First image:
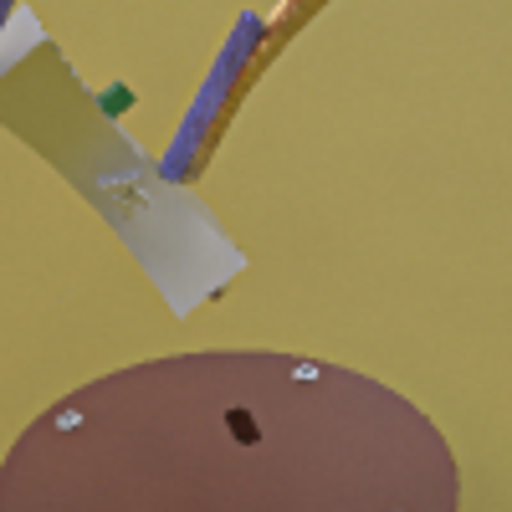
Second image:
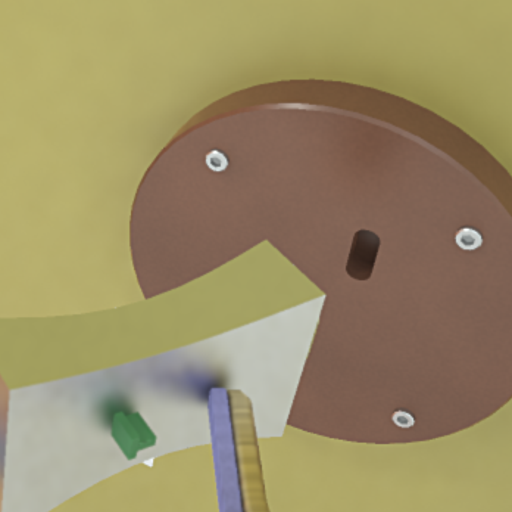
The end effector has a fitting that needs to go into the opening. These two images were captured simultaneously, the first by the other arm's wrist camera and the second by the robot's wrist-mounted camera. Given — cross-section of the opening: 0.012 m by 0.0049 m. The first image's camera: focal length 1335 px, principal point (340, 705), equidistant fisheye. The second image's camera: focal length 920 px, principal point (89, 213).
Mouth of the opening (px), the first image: (242, 426)
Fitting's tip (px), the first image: (216, 283)
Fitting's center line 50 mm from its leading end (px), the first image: (25, 76)
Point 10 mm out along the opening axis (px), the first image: (241, 380)
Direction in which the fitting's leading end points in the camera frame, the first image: [0.55, 0.50, 0.68]
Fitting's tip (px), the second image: (305, 330)
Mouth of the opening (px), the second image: (362, 255)
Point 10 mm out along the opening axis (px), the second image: (347, 287)
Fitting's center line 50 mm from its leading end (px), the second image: (25, 419)
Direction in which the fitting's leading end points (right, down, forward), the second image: [0.88, -0.19, 0.44]
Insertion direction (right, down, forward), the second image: [0.47, -0.54, 0.70]
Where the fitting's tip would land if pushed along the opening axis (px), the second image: (352, 232)
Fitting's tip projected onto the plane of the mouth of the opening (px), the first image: (221, 416)

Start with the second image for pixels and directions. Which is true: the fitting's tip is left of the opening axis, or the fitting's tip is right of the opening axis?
Left

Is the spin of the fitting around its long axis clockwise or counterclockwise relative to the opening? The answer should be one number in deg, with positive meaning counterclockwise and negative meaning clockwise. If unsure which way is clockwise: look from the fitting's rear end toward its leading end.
0

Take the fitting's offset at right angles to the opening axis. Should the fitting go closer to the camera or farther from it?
Farther

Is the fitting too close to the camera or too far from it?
Too close

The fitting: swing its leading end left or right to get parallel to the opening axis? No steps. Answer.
Left

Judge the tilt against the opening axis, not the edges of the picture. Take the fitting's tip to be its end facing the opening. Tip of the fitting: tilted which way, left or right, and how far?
35° to the right

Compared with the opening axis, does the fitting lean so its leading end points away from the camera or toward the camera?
Away

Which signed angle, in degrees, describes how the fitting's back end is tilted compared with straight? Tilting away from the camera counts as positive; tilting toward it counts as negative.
-2°

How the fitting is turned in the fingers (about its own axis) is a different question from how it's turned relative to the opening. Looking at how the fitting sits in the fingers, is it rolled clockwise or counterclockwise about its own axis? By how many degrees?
Clockwise, 12 deg
